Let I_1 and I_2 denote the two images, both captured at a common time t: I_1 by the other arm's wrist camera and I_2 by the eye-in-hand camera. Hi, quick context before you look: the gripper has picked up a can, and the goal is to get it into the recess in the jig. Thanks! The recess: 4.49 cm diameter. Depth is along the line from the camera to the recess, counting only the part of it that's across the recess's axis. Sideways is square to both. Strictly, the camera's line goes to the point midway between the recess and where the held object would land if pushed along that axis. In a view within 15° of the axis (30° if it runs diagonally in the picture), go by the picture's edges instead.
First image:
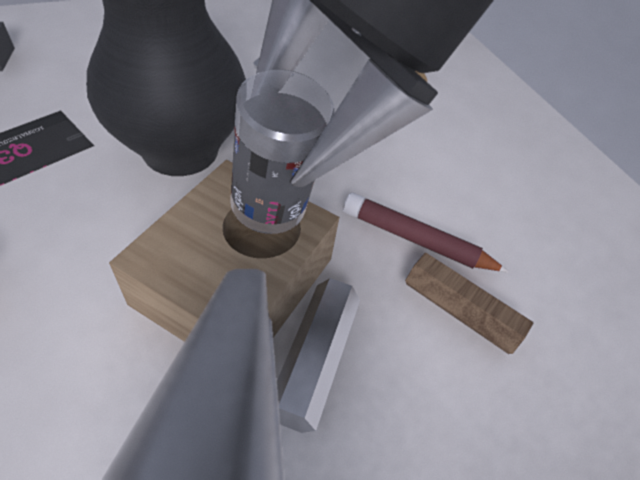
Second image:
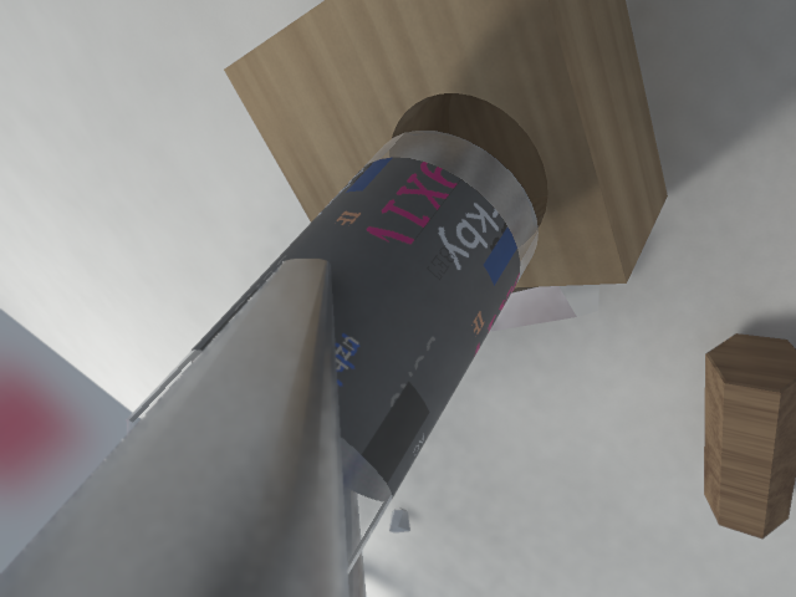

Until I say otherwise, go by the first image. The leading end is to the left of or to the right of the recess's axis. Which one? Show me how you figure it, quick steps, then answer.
Leading end at (268, 203), recess at (262, 226)
Gap along the axis ≈ 14.7 mm
Pushed straight in, it lands at (268, 220)
Its miss has a component of 6.0 px to the right
Scale that way ≈ 1.73 px/mm
Offset = 6.0 / 1.73 = 3.5 mm
=> right
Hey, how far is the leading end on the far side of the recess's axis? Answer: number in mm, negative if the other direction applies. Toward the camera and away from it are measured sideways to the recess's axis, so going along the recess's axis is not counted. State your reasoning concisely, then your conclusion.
The first image: leading end at (268, 203), recess at (262, 226)
The second image: leading end at (453, 207), recess at (462, 182)
Let g be the gap along the axis, d the offset away from the first image's camera, and s the offset to the right in the first image
s ≈ 3.4 mm
In the first image it looks 13.2 mm out along the axis: 0.64 g + 0.77 d - 0.01 s = 13.2
In the second image it looks 5.2 mm out along the axis: 0.64 g - 0.77 d - 0.11 s = 5.2
Solving: g = 14.7 mm, d = 5.0 mm
=> 5.0
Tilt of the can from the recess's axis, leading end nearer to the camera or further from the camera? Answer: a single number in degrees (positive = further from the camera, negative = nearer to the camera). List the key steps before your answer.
Leading end at (268, 203)
50 mm back along its center line: (279, 143)
If it were straight, that would be at (269, 132)
The difference has a component of 9.4 px nearer to the camera
At about 1.38 px/mm, that's 9.4 / 1.38 = 6.8 mm
Its rear end leans asin(6.8 / 50) = 8° that way, so its leading end points further from the camera
=> 8
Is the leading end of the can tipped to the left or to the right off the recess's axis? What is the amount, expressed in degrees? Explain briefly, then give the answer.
Leading end at (268, 203)
50 mm back along its center line: (279, 143)
If it were straight, that would be at (269, 132)
The difference has a component of 9.6 px to the right
At about 2.13 px/mm, that's 9.6 / 2.13 = 4.5 mm
Its rear end leans asin(4.5 / 50) = 5° that way, so its leading end points to the left
=> left, 5 degrees
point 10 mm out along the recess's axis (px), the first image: (262, 215)
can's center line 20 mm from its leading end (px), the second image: (409, 266)
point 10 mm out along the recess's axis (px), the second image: (442, 201)
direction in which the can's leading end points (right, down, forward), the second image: [0.52, -0.71, 0.48]
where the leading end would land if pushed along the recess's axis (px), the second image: (482, 178)
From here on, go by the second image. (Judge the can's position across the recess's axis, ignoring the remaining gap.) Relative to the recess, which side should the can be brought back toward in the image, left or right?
Left
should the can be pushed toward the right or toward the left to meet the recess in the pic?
toward the left
